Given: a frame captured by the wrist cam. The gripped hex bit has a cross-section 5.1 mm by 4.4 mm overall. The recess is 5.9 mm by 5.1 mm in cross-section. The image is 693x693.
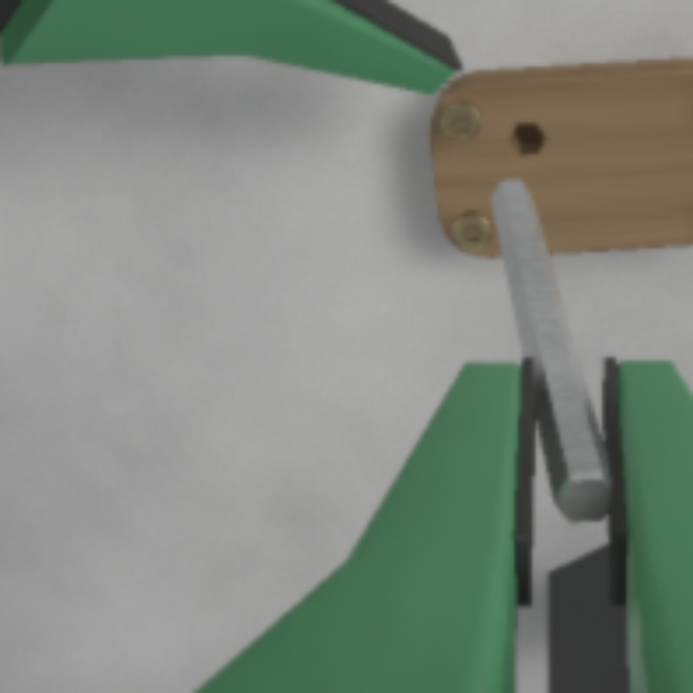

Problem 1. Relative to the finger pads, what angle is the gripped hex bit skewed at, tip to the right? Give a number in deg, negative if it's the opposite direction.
-7
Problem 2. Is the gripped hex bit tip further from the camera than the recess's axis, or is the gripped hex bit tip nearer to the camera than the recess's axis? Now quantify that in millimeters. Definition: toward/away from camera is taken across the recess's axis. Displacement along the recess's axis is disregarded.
5.2 mm nearer
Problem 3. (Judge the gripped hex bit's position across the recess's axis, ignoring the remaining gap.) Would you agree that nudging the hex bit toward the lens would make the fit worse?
Yes
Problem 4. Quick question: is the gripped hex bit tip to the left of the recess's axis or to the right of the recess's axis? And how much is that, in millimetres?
1.3 mm left
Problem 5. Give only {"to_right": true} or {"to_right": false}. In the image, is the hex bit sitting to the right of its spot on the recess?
{"to_right": false}
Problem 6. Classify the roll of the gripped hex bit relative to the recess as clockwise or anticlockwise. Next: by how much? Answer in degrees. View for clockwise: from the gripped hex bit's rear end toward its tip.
4° clockwise
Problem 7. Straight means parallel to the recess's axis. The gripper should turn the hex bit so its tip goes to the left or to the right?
So the tip goes to the right.
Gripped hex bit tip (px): (511, 196)
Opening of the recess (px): (527, 139)
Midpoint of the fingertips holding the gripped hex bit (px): (568, 390)
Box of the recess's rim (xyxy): [509, 124, 544, 155]
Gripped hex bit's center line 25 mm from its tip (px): (531, 278)
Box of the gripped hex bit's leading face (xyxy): [492, 179, 530, 213]
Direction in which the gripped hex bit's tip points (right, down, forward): [-0.17, -0.36, 0.92]
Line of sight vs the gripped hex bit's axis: 21°
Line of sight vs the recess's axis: 18°
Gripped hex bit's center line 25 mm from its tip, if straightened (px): (502, 278)
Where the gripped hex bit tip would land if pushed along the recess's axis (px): (522, 107)
